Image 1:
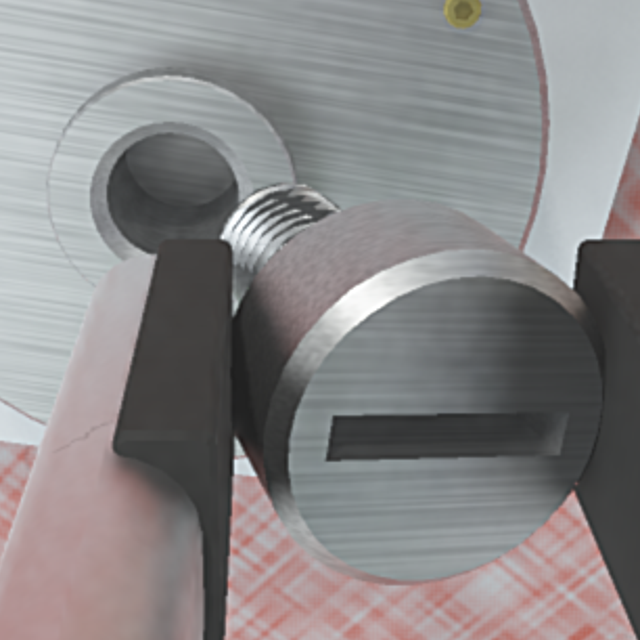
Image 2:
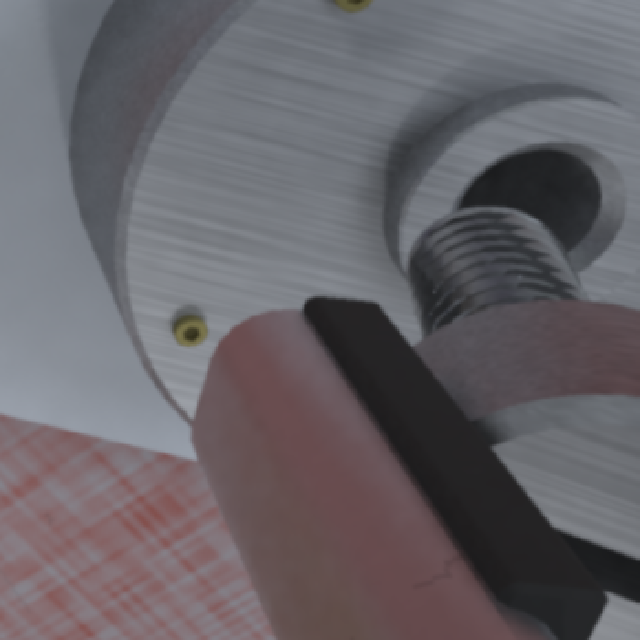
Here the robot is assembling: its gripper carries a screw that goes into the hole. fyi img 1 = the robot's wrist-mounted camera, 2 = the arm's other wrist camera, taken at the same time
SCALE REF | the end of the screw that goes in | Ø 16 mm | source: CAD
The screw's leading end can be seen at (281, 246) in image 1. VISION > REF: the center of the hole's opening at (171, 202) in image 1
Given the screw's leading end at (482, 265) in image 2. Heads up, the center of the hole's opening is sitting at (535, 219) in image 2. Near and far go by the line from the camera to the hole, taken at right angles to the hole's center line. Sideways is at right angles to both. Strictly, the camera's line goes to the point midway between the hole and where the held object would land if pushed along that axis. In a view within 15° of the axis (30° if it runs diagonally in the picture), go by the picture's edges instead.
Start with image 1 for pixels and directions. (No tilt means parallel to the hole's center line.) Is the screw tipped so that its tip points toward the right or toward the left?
Its tip points toward the left.

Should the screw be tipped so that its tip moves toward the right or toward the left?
Its tip should move toward the right.

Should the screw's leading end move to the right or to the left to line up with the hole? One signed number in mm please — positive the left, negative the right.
13.9

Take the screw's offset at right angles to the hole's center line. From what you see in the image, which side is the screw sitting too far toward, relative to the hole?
The right

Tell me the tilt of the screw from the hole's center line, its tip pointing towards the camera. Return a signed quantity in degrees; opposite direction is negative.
-4
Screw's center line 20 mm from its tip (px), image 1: (337, 308)
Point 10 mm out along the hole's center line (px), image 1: (165, 230)
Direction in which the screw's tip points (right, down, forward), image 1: [-0.27, -0.38, 0.88]
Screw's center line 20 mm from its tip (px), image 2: (521, 365)
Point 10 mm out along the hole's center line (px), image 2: (582, 259)
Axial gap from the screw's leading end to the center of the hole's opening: 14.5 mm
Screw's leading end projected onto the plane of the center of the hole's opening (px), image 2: (424, 206)
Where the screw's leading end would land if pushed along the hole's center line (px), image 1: (280, 204)

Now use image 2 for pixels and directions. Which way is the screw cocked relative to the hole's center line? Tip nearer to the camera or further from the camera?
Further

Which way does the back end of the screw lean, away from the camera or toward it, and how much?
Toward the camera, 12 degrees.
